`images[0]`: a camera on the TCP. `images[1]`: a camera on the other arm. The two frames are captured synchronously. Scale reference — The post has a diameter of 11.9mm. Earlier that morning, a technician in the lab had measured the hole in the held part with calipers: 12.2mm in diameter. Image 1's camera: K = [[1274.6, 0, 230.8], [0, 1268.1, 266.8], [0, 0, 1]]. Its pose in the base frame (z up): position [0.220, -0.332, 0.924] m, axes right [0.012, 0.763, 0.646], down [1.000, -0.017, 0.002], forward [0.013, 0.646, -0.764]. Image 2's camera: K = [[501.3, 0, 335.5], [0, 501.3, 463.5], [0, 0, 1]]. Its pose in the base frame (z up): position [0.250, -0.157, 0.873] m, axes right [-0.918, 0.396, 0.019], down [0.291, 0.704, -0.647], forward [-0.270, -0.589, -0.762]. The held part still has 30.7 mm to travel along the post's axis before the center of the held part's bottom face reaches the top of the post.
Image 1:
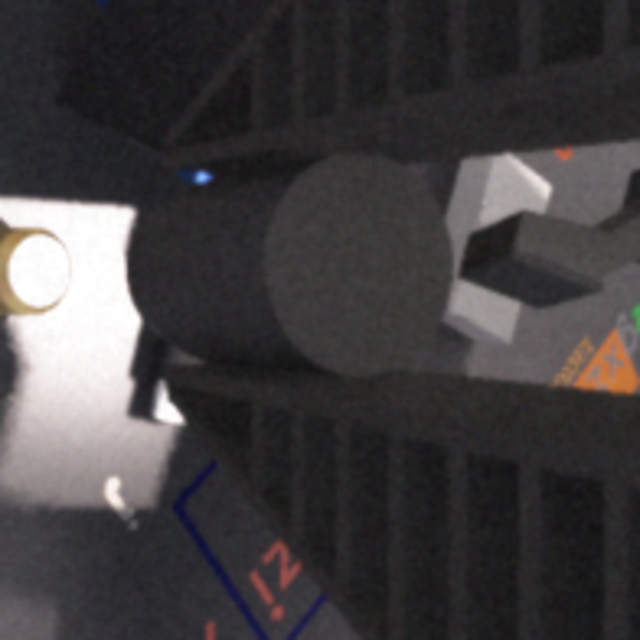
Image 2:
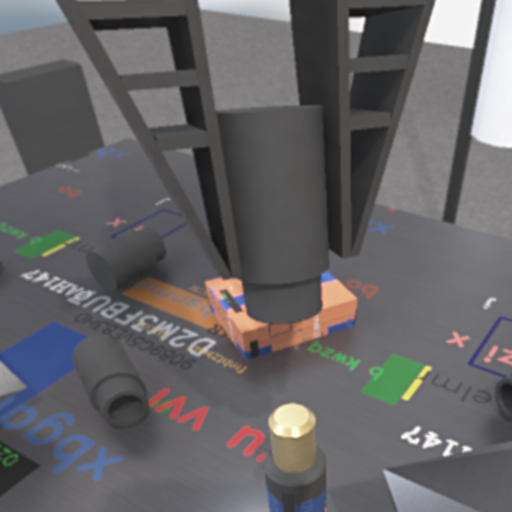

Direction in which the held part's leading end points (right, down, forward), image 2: [0.04, 0.79, 0.61]
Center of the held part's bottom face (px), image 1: (190, 272)
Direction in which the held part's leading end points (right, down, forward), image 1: [-0.46, 0.02, 0.89]
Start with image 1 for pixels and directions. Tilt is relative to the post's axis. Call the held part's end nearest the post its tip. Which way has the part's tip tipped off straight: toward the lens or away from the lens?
Away from the lens, by 13°.
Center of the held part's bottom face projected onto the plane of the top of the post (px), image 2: (291, 416)
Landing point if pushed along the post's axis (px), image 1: (41, 271)
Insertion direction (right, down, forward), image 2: [-0.02, 0.65, 0.76]
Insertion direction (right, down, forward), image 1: [-0.65, 0.00, 0.76]
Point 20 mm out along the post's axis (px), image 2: (287, 351)
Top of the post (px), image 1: (40, 271)
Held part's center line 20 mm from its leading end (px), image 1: (280, 267)
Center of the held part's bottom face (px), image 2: (284, 309)
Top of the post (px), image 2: (291, 415)
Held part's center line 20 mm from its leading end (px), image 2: (273, 203)
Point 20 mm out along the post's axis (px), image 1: (132, 271)
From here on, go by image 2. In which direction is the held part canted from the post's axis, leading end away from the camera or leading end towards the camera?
Towards
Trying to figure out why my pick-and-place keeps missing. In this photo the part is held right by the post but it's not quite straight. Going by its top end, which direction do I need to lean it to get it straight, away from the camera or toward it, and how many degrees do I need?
Toward the camera, 13°
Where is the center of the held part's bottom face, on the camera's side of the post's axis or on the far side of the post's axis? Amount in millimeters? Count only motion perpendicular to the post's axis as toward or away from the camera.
0 mm
